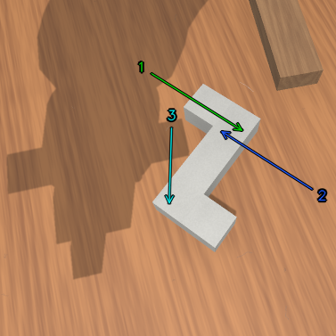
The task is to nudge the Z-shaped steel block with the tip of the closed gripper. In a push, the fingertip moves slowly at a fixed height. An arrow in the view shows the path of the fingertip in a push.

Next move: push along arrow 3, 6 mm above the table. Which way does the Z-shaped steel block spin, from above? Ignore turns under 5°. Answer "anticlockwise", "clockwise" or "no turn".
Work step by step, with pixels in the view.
The push goes from (171, 127) to (169, 202).
In the view, it goes mostly down.
The center of mass is at (208, 164).
The push's line passes left of the center of mass.
Pushing down, left of the center of mass, turns it counterclockwise.
Answer: anticlockwise
